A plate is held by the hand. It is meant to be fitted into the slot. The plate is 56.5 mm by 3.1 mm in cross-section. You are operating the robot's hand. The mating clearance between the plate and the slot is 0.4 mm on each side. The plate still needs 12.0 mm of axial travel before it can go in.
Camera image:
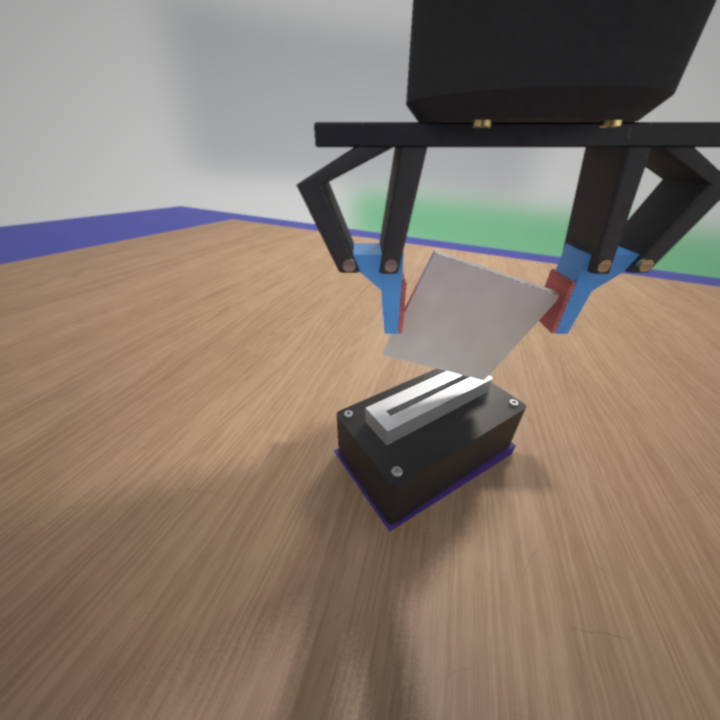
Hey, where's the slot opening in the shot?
(432, 392)

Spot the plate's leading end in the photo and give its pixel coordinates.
(434, 366)

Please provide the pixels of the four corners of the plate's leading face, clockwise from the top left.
(382, 350), (482, 376), (483, 381), (382, 355)

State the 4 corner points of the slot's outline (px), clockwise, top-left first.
(385, 410), (468, 372), (473, 375), (390, 415)

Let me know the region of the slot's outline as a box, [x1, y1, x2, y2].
[385, 372, 473, 415]

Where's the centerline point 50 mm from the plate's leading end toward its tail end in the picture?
(493, 283)

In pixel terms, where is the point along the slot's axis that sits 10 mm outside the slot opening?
(435, 376)

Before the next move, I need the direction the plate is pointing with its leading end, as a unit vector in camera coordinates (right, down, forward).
[-0.31, 0.68, 0.67]

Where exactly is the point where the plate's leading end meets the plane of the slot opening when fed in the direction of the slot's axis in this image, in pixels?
(431, 384)

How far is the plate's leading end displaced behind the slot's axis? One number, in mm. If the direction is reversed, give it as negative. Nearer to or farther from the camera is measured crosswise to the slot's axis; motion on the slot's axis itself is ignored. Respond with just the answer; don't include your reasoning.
+6.0

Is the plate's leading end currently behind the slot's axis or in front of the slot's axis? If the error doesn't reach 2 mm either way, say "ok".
Behind

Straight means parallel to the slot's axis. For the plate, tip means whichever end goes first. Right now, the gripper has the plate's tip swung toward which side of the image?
Left

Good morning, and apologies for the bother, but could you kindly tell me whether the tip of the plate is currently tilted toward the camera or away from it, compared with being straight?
Away

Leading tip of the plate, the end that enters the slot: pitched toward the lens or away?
Away

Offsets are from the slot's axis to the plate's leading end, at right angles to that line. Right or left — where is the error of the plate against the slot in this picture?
Left

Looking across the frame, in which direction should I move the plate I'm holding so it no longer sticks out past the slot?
To the right.

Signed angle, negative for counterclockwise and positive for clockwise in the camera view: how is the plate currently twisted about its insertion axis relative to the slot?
32°

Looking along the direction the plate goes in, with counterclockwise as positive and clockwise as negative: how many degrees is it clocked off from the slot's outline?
-32°

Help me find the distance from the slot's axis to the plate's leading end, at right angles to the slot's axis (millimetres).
6.1 mm

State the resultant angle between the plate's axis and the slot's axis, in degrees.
20°
